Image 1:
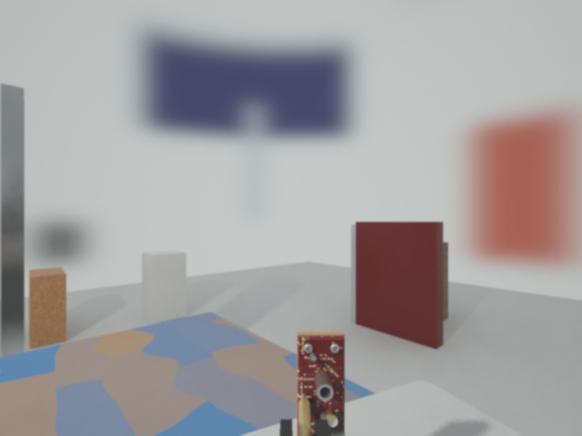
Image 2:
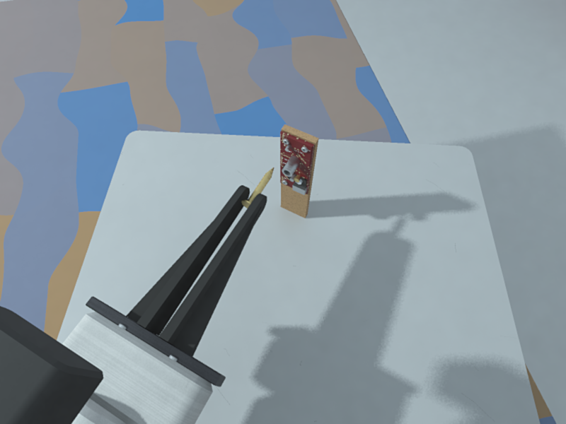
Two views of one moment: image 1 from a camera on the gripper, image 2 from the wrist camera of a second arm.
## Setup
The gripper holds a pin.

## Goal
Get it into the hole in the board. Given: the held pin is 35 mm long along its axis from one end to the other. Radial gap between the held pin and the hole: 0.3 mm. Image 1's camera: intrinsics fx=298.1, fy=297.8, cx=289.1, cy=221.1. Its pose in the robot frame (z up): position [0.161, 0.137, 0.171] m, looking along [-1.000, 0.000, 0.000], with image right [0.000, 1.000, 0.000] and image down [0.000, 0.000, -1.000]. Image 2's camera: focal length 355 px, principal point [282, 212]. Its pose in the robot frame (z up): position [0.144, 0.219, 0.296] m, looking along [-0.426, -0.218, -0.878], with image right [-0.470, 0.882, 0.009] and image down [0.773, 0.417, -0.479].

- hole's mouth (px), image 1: [325, 392]
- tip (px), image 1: [303, 393]
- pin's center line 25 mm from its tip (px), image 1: [305, 432]
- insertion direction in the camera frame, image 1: [0.00, 0.00, 1.00]
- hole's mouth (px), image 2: [287, 172]
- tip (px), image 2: [273, 167]
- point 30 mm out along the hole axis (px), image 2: [266, 204]
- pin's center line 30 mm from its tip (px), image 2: [252, 199]
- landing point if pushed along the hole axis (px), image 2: [273, 167]
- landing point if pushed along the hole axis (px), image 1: [303, 393]

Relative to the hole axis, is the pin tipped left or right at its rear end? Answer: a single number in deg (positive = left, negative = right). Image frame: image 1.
2

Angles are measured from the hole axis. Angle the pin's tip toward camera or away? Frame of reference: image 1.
away

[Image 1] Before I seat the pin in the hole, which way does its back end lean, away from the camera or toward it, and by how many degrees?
Away from the camera, by 3 degrees.
